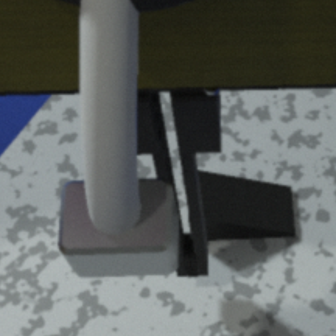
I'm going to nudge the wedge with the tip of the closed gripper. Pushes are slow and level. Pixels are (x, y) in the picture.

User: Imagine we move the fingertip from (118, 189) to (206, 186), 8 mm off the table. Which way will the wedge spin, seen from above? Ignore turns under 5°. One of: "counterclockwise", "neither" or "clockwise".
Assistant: clockwise
